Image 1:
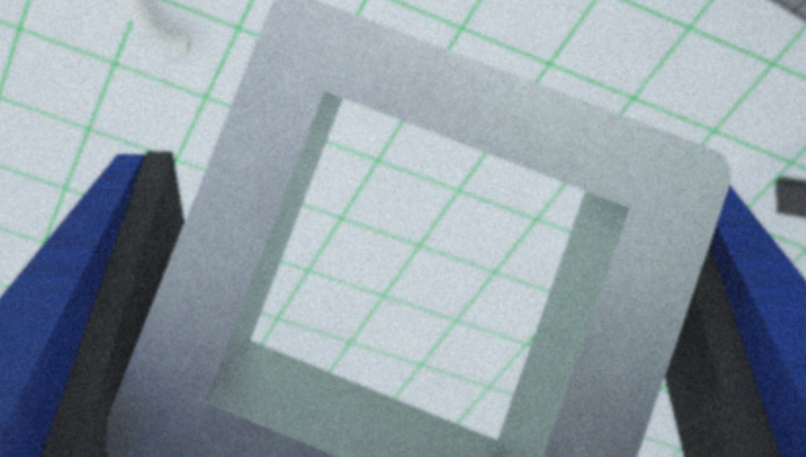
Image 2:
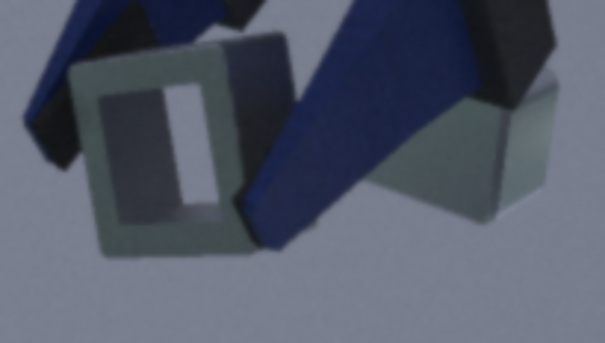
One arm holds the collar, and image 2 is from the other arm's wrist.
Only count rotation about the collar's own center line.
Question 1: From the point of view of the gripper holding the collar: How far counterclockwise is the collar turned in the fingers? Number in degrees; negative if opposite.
-20
